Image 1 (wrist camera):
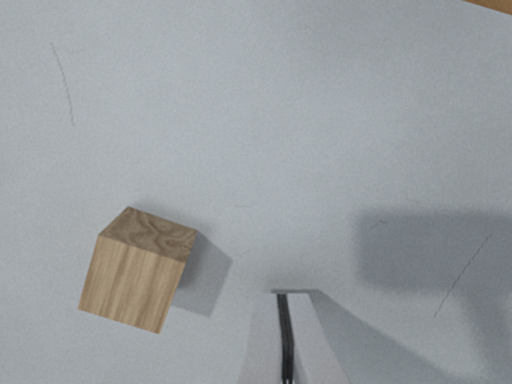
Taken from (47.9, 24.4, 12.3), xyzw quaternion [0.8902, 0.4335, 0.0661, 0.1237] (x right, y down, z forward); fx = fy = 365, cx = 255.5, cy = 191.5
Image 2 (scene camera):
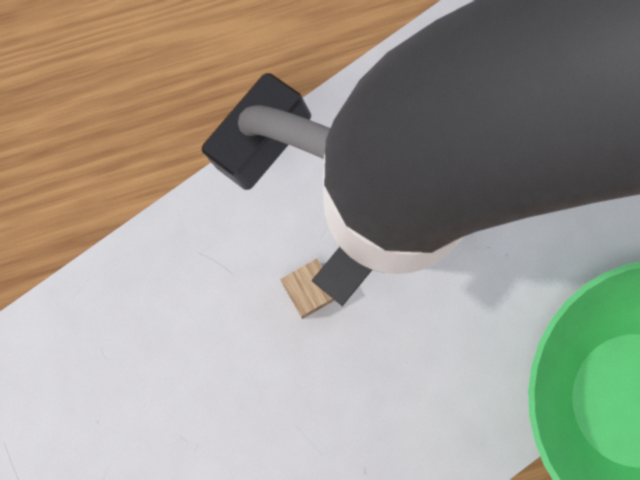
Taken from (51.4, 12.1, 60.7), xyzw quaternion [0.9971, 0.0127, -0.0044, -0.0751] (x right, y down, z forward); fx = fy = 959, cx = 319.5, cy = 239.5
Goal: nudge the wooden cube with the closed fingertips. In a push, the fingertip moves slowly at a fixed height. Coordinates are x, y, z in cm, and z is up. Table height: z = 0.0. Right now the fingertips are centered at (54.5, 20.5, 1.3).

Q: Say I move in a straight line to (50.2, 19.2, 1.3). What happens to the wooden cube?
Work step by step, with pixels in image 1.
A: The push goes from (281, 311) to (170, 244).
In image 1, it goes mostly left.
The center of mass is at (142, 266).
The push's line passes above the center of mass.
Pushing left, above the center of mass, turns it counterclockwise.
Answer: It slides, and turns counterclockwise by about 35° (seen from above).

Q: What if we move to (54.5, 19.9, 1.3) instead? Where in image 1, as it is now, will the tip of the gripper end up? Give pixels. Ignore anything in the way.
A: (266, 321)

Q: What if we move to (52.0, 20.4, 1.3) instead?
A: (235, 263)
